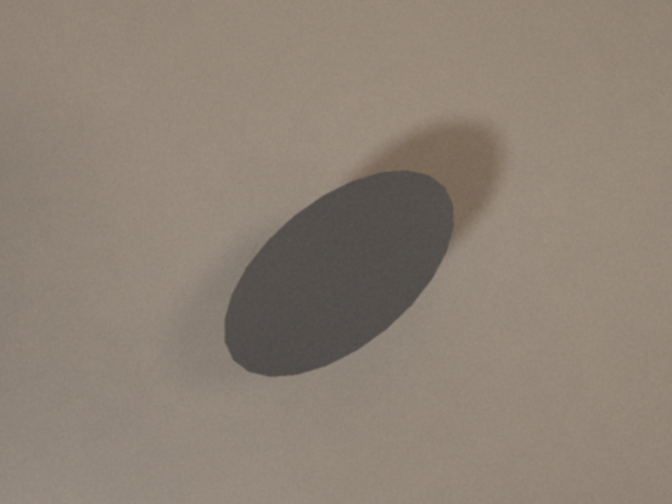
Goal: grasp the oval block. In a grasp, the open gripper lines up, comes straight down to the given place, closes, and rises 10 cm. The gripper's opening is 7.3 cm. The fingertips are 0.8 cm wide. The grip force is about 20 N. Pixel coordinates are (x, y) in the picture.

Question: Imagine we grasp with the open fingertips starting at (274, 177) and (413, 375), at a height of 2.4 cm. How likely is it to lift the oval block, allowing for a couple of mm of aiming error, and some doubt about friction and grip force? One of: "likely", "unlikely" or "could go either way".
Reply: likely
